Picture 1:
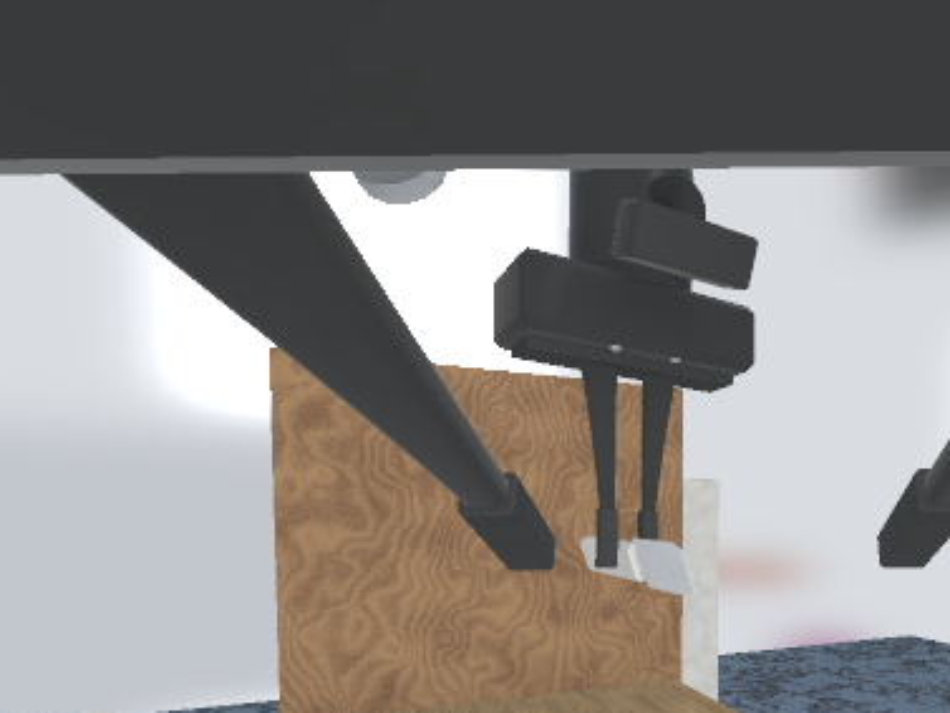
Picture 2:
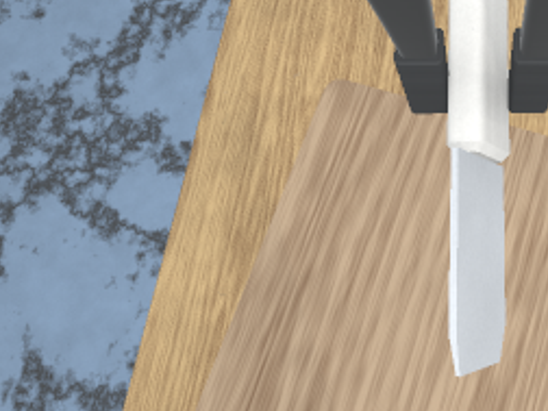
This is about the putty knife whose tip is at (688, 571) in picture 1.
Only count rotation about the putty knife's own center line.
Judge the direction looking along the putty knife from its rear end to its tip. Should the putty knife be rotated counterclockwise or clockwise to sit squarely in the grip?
counterclockwise
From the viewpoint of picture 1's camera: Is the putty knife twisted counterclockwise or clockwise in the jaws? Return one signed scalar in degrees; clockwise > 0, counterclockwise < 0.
-23
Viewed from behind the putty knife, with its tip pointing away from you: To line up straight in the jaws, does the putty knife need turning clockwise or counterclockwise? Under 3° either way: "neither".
counterclockwise
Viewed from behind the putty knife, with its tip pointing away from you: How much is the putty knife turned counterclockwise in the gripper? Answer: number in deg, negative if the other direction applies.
-23
